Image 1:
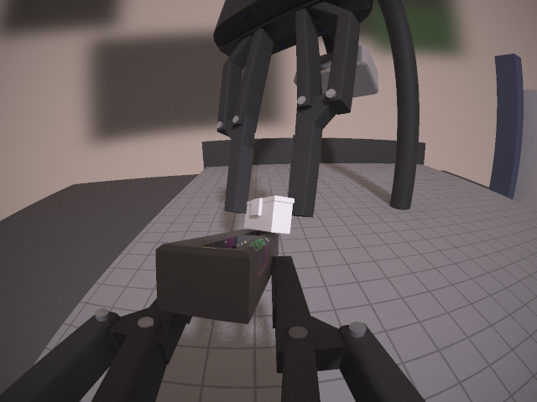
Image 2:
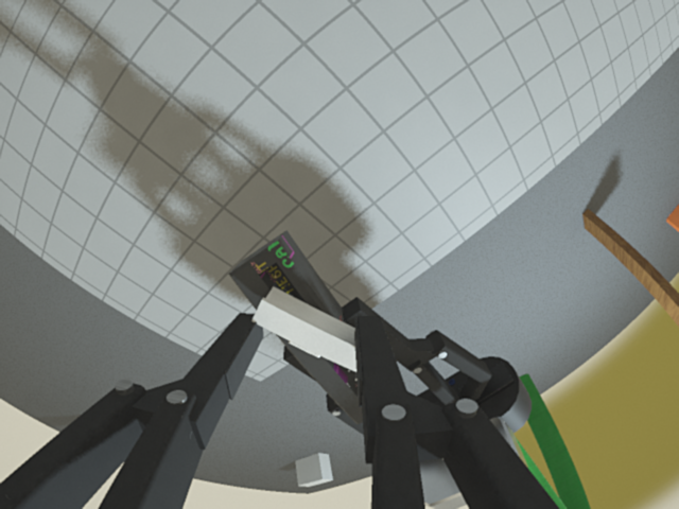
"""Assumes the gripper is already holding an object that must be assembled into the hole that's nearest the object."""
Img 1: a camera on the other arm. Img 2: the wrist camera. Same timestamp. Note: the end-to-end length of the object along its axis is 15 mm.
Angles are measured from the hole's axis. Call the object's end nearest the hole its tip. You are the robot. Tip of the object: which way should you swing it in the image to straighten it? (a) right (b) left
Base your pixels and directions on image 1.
a
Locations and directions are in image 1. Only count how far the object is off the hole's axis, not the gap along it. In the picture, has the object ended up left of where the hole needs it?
No
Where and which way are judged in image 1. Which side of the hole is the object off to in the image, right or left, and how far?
Right, 2.8 mm
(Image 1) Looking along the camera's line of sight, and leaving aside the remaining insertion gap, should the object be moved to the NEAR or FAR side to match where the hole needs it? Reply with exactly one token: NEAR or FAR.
FAR
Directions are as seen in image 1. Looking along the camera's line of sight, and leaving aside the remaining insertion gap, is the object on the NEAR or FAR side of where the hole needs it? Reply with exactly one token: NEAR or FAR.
NEAR
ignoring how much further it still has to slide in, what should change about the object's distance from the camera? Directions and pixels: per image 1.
make it farther
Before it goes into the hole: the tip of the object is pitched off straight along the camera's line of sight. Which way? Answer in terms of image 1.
Toward the lens
